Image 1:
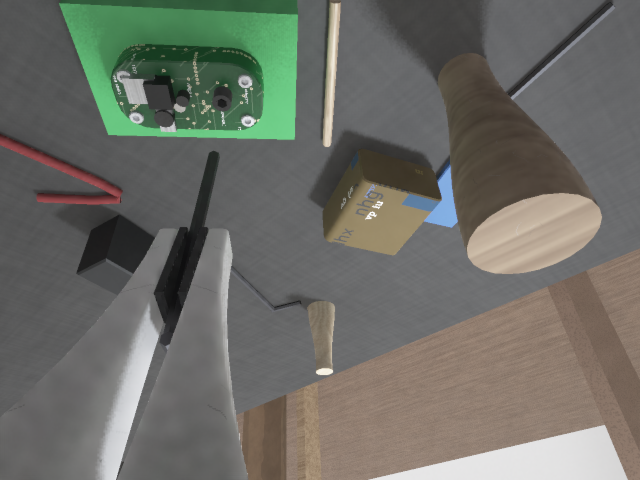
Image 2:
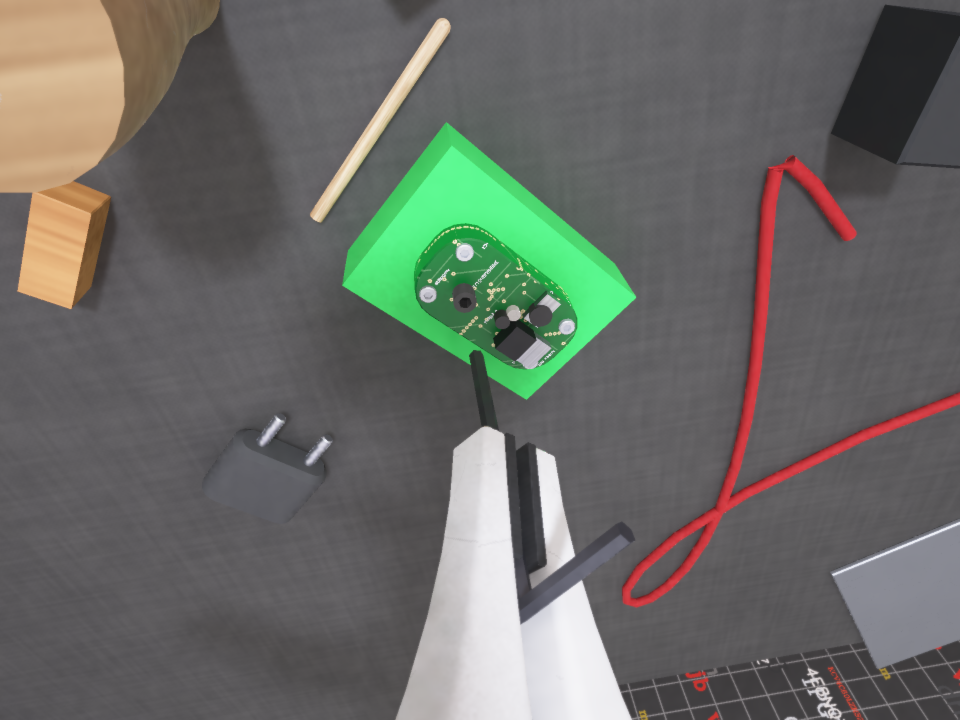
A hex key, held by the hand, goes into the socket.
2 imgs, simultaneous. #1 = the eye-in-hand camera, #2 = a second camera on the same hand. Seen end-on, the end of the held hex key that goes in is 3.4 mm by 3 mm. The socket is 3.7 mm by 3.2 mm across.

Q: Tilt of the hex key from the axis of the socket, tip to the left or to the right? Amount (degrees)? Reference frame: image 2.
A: Left, 1 deg

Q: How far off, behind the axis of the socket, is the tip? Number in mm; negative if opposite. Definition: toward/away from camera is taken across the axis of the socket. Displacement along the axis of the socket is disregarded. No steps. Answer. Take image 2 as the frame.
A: 0

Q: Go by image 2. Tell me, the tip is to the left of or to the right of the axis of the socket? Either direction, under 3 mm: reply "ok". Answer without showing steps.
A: ok

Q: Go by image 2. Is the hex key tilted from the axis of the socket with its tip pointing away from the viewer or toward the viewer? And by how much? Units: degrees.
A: Toward, 3 deg

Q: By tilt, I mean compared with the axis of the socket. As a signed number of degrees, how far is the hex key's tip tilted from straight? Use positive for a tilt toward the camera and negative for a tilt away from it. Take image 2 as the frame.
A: +3°

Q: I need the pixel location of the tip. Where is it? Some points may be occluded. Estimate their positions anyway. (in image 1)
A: (214, 154)

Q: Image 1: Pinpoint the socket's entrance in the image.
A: (221, 103)

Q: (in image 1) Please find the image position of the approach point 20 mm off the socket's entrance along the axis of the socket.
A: (215, 142)

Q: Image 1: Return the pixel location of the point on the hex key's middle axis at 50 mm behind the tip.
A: (180, 295)

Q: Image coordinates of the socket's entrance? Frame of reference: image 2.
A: (465, 302)

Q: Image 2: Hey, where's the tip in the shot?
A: (476, 354)

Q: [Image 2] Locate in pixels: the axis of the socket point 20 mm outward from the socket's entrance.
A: (472, 345)

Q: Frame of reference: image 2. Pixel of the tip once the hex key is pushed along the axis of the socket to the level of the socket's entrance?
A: (466, 301)

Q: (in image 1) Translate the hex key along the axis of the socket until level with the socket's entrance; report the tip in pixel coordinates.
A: (222, 105)
